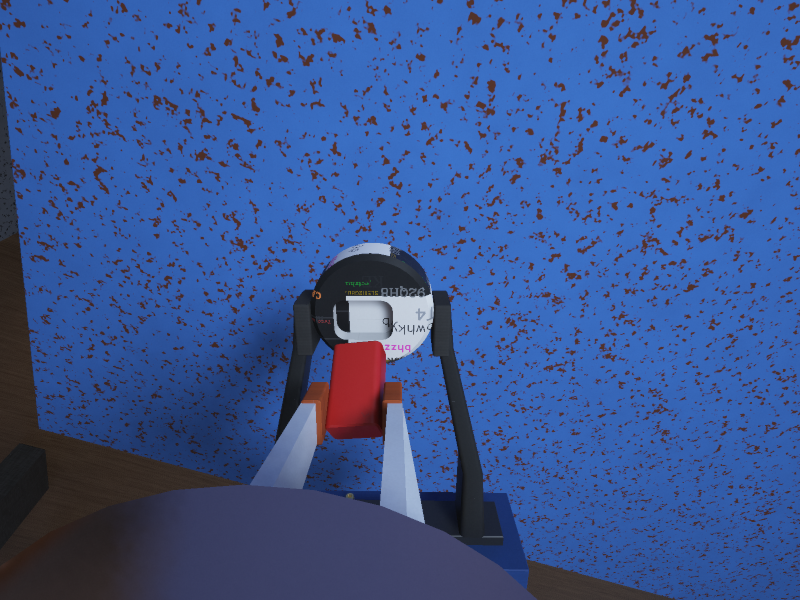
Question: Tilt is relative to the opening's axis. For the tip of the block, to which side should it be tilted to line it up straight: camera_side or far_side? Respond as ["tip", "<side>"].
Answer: ["tip", "far_side"]

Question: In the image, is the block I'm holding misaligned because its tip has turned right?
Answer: No

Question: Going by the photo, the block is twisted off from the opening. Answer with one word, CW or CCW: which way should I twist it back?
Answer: CW

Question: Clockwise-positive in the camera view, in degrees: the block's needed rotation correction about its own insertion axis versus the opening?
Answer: 9°

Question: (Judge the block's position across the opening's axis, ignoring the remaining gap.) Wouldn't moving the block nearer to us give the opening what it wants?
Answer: Yes

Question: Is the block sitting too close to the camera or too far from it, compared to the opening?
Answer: Too far

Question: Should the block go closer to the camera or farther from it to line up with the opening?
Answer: Closer

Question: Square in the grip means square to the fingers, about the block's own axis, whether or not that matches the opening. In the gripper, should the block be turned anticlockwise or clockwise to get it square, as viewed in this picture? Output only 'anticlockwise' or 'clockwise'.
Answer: clockwise

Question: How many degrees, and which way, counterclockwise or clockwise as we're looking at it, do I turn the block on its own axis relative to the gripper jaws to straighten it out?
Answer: 10 degrees clockwise

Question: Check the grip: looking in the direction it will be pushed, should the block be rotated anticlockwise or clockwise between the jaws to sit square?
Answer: It should be rotated clockwise between the jaws.
